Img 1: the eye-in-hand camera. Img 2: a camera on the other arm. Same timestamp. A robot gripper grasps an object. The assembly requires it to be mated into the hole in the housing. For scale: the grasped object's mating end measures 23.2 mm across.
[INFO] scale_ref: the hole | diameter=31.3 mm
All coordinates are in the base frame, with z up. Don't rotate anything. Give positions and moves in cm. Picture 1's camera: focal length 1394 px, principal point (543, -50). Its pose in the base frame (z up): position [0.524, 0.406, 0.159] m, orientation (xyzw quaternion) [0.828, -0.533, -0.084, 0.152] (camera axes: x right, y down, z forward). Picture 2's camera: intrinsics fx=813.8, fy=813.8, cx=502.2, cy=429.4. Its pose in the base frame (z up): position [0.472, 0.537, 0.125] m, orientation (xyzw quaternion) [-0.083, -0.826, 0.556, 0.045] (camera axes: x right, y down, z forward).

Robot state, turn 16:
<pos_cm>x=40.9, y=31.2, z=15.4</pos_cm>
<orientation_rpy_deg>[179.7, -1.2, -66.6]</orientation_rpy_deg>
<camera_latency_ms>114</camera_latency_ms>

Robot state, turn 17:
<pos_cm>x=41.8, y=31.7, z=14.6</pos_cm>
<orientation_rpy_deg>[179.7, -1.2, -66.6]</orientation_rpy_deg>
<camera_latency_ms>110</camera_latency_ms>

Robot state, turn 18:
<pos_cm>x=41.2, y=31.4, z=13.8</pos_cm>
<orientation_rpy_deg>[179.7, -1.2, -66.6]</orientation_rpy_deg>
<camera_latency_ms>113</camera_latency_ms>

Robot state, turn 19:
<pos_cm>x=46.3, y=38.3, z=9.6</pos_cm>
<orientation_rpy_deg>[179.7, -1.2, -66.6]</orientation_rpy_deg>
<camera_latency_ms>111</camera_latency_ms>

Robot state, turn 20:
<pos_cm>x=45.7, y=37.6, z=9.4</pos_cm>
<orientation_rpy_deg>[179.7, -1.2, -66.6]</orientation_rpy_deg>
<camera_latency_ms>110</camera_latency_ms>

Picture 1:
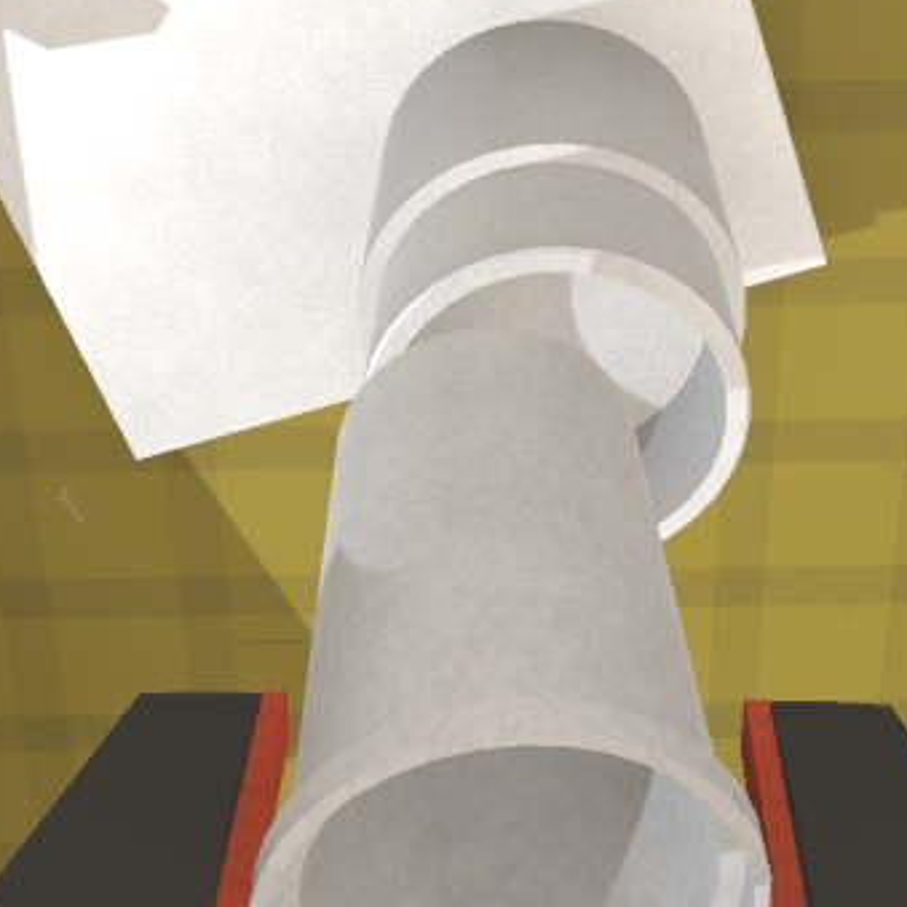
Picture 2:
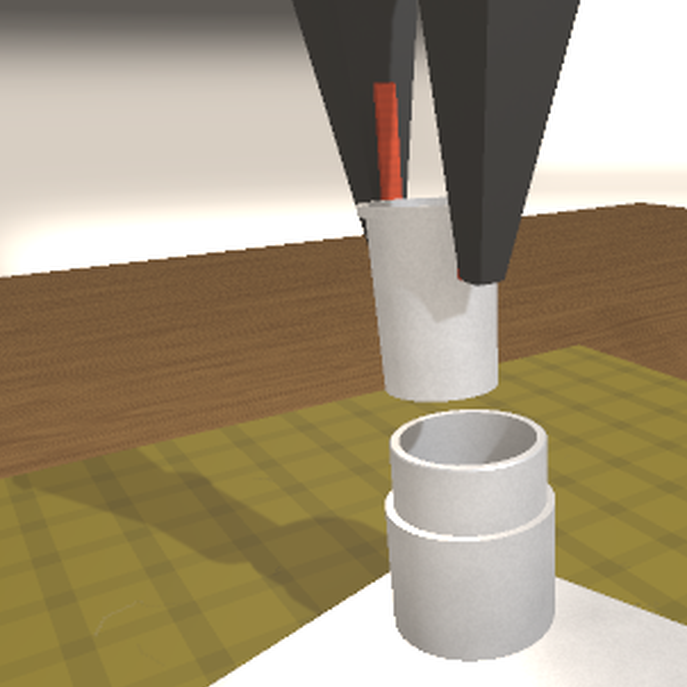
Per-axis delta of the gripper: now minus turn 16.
x=4.8, y=6.4, z=-6.0

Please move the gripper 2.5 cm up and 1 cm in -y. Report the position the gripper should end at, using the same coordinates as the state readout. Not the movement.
x=45.7, y=36.6, z=11.9
